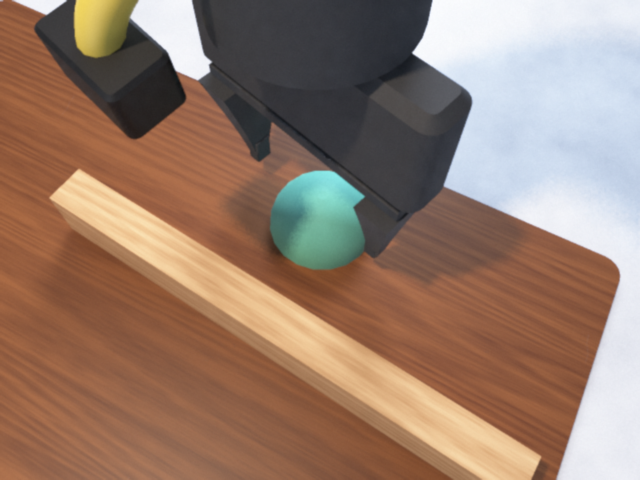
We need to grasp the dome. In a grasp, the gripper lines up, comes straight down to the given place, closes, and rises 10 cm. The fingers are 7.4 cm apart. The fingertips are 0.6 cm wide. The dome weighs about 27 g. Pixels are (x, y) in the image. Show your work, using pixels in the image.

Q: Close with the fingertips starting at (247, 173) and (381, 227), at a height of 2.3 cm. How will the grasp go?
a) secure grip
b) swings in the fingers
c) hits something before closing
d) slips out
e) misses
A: Way in: clear.
The fingers overlap it by 0.5 cm from their tips.
They meet a corner or a slope.
That's too steep for friction to hold.
Answer: d
